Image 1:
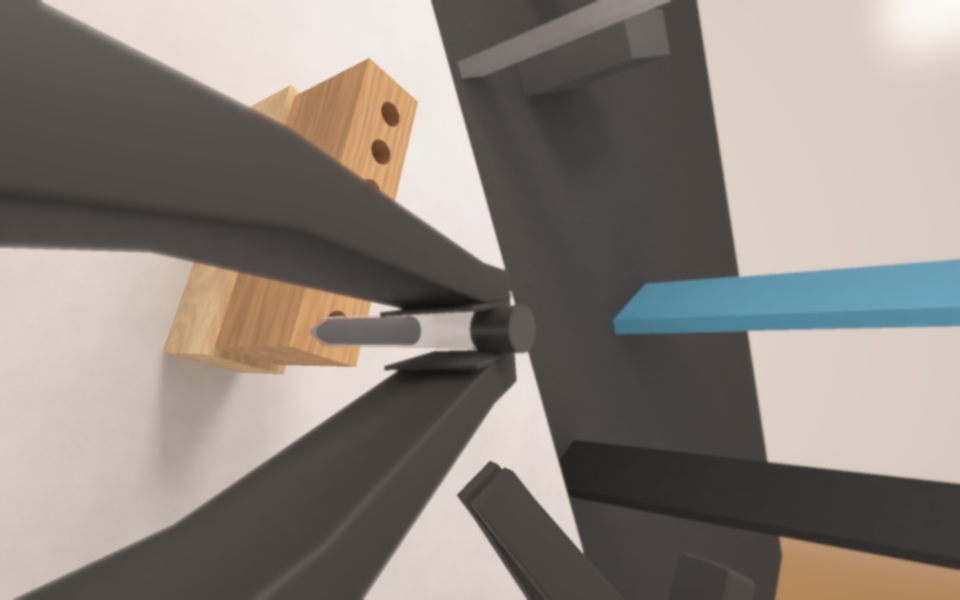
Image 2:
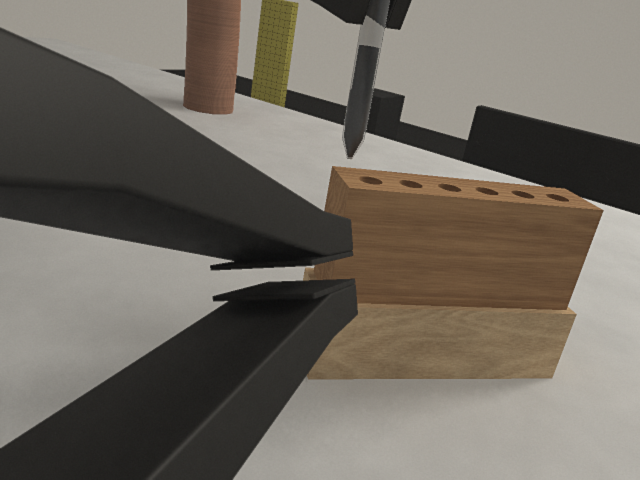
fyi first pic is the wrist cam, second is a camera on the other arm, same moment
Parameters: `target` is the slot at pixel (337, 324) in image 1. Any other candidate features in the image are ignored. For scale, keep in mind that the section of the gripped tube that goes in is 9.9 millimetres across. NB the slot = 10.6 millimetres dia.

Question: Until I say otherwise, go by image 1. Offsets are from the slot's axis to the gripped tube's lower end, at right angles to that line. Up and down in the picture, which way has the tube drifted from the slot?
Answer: Down
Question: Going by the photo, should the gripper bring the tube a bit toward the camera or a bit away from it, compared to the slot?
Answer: A bit away from the camera, 14.3 mm.
